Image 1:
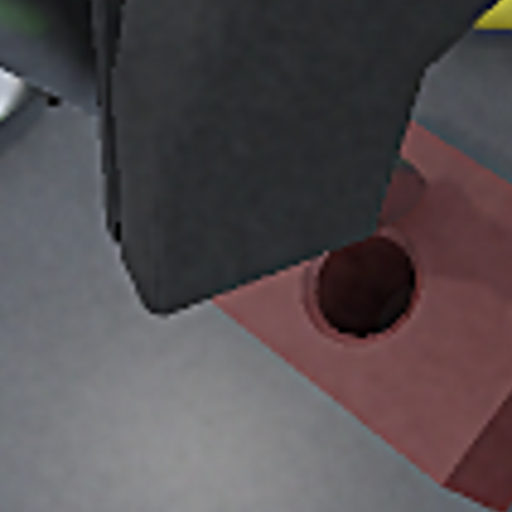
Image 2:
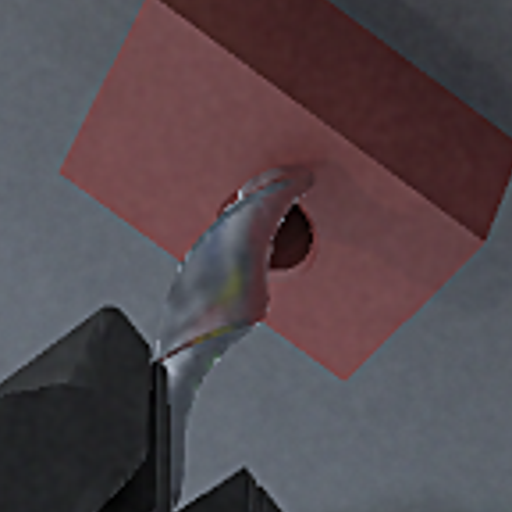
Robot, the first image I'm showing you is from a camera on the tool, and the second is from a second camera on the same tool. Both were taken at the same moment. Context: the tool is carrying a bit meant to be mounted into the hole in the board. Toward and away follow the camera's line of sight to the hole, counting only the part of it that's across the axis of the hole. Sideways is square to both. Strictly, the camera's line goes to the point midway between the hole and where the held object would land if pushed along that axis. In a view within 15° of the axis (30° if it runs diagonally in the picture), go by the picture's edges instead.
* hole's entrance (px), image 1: (360, 282)
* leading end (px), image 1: (381, 204)
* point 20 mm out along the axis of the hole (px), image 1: (297, 234)
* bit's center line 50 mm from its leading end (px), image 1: (205, 95)
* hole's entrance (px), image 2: (265, 236)
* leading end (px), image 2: (276, 187)
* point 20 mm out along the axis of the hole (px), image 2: (214, 315)
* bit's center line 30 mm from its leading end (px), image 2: (199, 335)
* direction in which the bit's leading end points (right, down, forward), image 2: [0.38, -0.72, 0.58]
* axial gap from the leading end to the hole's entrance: 2 mm
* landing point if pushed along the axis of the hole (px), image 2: (281, 180)
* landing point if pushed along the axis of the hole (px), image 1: (387, 209)
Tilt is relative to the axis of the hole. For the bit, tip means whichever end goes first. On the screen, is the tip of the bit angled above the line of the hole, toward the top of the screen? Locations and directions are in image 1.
Yes
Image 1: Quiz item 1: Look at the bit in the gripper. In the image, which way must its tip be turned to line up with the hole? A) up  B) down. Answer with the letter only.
B
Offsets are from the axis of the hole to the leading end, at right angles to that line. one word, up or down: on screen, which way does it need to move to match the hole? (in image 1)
down
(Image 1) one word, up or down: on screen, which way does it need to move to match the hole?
down
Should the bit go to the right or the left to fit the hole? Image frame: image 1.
It should go to the left.
